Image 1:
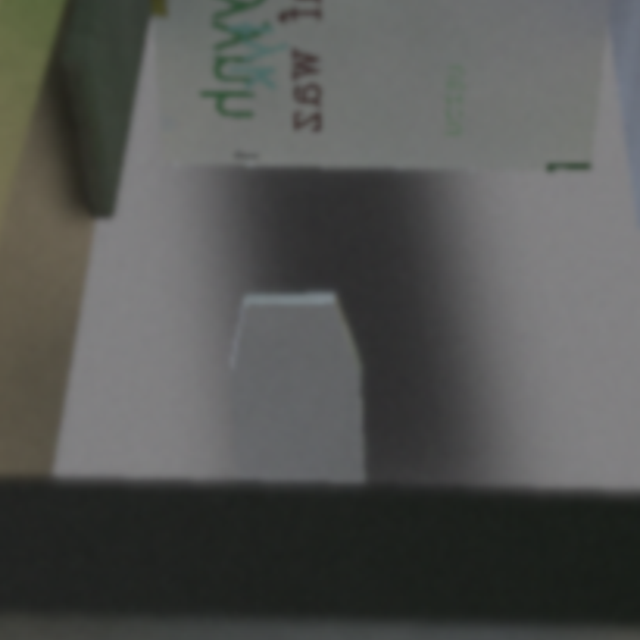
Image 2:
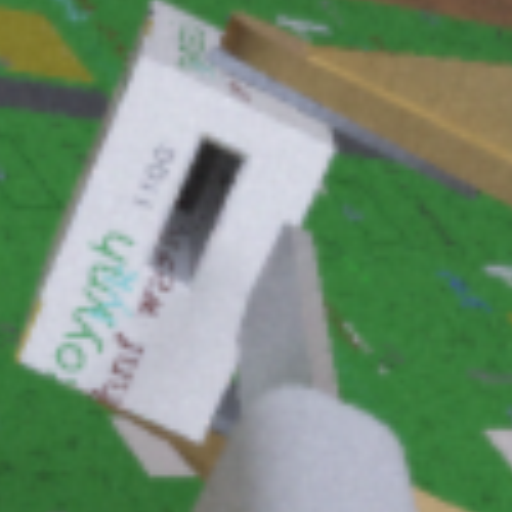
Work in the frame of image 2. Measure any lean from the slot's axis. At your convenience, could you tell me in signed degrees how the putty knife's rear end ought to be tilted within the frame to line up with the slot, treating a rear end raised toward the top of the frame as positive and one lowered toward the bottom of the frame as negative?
+2.7°
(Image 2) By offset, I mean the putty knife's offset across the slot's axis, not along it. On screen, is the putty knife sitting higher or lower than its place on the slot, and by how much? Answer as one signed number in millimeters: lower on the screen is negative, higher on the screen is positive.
-1 mm
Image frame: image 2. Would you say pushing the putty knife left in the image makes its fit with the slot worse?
No
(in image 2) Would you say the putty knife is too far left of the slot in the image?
No
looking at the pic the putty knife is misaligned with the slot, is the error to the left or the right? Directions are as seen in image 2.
to the right
